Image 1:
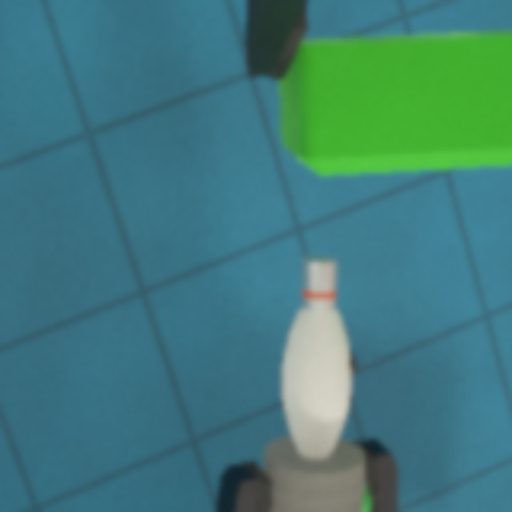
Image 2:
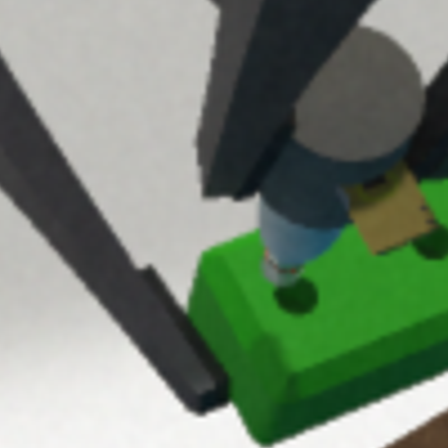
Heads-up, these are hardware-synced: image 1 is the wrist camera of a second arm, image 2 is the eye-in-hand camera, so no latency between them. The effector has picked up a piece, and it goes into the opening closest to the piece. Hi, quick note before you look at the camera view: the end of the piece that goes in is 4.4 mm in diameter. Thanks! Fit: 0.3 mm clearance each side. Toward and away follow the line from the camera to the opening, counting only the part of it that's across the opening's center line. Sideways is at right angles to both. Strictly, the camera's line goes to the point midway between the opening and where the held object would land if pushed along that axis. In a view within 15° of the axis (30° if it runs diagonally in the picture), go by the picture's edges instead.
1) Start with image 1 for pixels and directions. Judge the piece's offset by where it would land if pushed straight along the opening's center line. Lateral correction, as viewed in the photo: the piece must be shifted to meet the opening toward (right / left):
Right
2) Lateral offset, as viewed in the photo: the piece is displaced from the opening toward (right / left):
Left
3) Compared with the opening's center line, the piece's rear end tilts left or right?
left
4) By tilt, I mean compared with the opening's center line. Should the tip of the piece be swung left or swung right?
It should be swung left.
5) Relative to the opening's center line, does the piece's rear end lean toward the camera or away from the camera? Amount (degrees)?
3° away
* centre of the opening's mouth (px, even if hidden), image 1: (351, 166)
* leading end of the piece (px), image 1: (320, 259)
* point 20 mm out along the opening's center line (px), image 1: (357, 321)
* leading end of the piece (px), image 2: (281, 267)
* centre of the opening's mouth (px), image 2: (296, 295)
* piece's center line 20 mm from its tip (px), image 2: (310, 190)
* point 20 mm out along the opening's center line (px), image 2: (329, 212)
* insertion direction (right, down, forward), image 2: [-0.03, 0.44, 0.90]
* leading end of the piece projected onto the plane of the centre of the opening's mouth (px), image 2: (264, 313)
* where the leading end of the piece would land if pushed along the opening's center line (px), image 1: (316, 167)
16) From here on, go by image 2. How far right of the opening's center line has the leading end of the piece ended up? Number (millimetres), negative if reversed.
-2.6
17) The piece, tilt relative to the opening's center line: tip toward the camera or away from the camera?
away
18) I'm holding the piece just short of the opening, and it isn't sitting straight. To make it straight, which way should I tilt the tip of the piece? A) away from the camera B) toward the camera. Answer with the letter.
B
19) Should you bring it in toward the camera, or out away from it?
Out away from it
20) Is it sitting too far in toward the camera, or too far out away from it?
Too far in toward the camera
